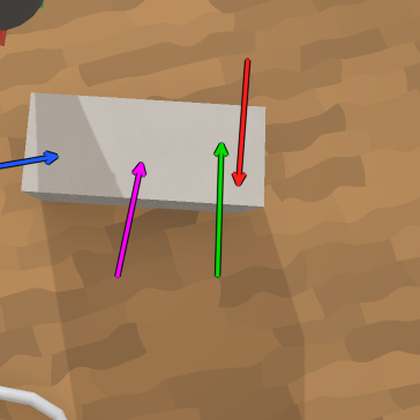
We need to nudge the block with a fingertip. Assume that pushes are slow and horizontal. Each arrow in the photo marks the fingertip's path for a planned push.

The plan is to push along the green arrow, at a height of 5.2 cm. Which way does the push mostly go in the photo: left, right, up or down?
up

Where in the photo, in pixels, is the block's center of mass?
[143, 157]

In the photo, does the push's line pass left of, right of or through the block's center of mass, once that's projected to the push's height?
Right of it

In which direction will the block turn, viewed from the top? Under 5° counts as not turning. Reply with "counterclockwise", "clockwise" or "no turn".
counterclockwise
